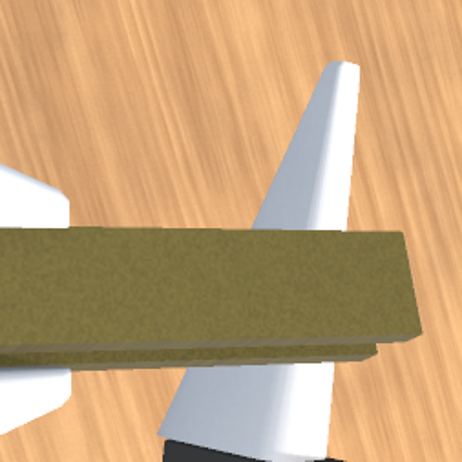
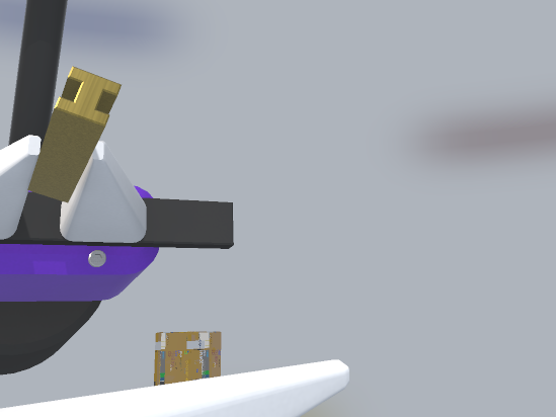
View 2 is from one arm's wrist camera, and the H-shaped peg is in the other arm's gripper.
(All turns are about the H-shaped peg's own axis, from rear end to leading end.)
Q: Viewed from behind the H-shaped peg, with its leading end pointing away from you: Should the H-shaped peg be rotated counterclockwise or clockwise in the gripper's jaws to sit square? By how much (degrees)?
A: Clockwise, 16°
